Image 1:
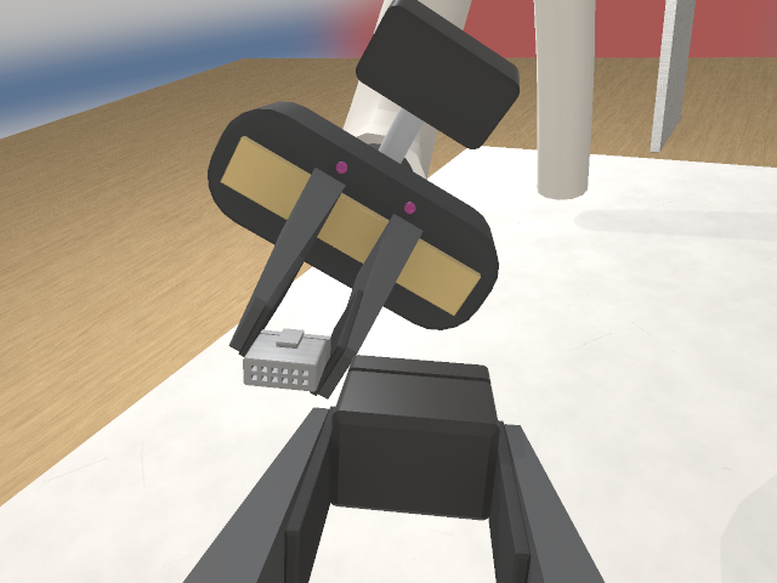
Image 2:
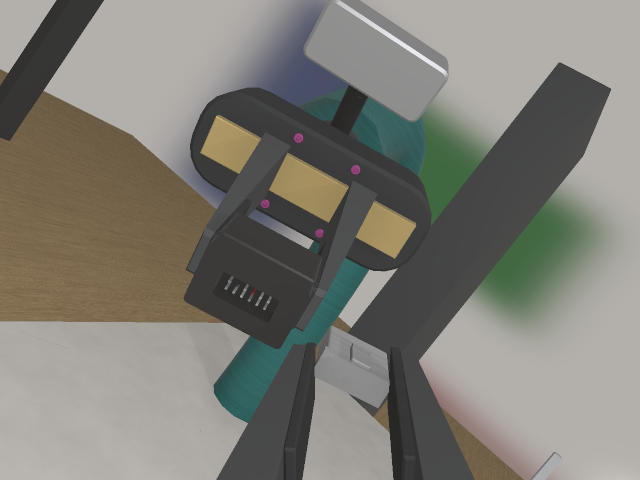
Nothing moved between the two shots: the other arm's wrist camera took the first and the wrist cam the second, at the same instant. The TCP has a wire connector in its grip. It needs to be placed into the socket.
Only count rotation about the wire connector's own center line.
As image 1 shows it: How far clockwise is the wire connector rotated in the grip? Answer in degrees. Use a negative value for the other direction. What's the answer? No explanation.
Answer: -26
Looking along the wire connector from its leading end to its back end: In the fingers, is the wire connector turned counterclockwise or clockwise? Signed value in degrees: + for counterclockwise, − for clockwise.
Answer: 26
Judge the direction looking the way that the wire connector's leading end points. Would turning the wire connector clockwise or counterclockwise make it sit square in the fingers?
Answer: counterclockwise
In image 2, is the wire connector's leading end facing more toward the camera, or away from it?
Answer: away
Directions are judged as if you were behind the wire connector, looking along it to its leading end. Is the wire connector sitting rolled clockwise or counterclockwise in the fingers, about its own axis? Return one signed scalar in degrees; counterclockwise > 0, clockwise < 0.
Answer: -26
